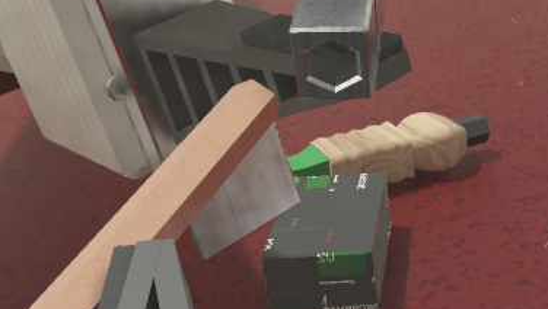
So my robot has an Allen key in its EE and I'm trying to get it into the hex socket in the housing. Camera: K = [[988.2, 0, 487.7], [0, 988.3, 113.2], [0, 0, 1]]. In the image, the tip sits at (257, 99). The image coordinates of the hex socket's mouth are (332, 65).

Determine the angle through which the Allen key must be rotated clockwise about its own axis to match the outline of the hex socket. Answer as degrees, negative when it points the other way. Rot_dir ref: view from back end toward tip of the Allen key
0
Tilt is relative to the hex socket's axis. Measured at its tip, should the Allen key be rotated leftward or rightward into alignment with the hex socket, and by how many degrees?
Leftward, 18°
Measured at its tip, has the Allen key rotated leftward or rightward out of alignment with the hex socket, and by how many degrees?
Rightward, 18°
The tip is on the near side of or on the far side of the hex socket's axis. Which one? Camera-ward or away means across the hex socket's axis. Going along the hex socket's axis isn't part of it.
Far side
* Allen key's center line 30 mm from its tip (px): (102, 278)
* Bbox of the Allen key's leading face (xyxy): [235, 78, 279, 119]
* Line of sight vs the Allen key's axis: 47 degrees
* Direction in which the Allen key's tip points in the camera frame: [0.31, -0.57, 0.76]
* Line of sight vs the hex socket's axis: 35 degrees
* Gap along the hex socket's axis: 2.4 mm
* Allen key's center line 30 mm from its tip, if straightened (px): (201, 289)
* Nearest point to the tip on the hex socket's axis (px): (329, 77)
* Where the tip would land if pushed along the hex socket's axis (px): (260, 87)
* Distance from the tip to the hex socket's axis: 9.2 mm
